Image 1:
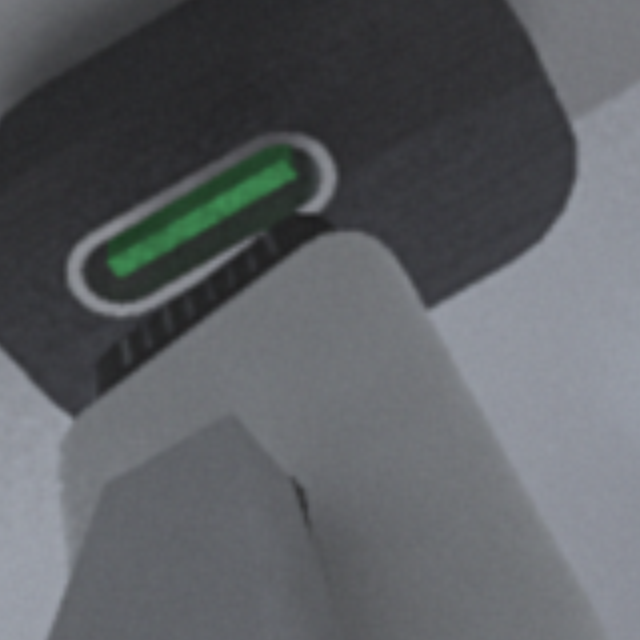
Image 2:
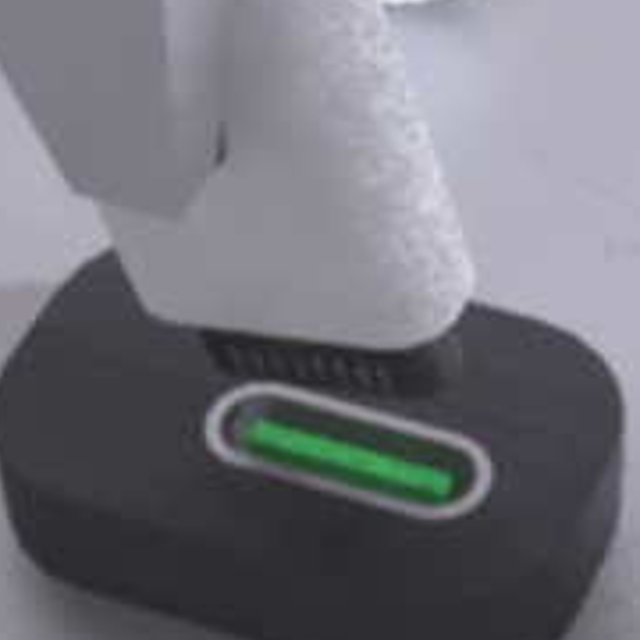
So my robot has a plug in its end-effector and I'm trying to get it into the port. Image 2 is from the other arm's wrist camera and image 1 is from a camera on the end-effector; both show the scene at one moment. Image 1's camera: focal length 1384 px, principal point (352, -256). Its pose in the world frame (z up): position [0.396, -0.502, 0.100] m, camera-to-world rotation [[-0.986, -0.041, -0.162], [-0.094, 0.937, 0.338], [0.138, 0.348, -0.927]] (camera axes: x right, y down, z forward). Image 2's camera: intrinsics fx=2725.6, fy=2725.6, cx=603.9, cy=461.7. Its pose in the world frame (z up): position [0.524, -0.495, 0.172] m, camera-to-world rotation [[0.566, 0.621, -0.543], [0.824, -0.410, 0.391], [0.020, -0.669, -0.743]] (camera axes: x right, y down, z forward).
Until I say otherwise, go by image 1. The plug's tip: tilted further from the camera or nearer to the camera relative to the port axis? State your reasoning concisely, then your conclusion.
If it were straight, the plug would be seen about 43° from end-on
It's seen about 33° from end-on
Its back end leans 43 - 33 = 10° nearer to the camera, so its tip points further from the camera
So: Further
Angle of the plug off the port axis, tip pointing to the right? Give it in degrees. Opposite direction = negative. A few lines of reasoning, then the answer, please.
Tip at (218, 311)
10 mm back along its center line: (241, 388)
If it were straight, that would be at (225, 413)
The difference has a component of 18.2 px to the right
At about 14.14 px/mm, that's 18.2 / 14.14 = 1.3 mm
Its back end leans asin(1.3 / 10) = 7° that way, so its tip points to the left
So: -7
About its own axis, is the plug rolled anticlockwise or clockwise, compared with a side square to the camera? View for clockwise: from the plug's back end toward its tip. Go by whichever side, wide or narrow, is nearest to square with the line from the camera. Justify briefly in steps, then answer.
Across its tip, its midline runs from (101, 399) to (332, 225)
Square to the camera, that would run from (81, 364) to (349, 260)
So it's rolled about 18° anticlockwise
So: Anticlockwise
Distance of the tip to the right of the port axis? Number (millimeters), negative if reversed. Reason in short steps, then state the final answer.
Tip at (218, 311), port at (201, 225)
Gap along the axis ≈ 10.0 mm
Pushed straight in, it lands at (212, 225)
Its miss has a component of 10.9 px to the right
Scale that way ≈ 11.91 px/mm
Offset = 10.9 / 11.91 = 0.9 mm
So: +0.9
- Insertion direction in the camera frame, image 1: [-0.14, -0.35, 0.93]
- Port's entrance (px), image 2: (347, 449)
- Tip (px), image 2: (336, 359)
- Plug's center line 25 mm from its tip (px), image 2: (241, 133)
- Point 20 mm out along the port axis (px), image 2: (334, 276)
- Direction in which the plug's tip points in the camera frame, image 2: [0.20, 0.64, 0.74]
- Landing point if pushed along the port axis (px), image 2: (342, 442)
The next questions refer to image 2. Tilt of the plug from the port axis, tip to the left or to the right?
Right
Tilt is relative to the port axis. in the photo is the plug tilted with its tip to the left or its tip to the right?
right
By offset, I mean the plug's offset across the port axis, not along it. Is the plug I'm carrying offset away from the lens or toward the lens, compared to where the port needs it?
It's offset away from the lens.
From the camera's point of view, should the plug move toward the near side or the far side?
Toward the near side.
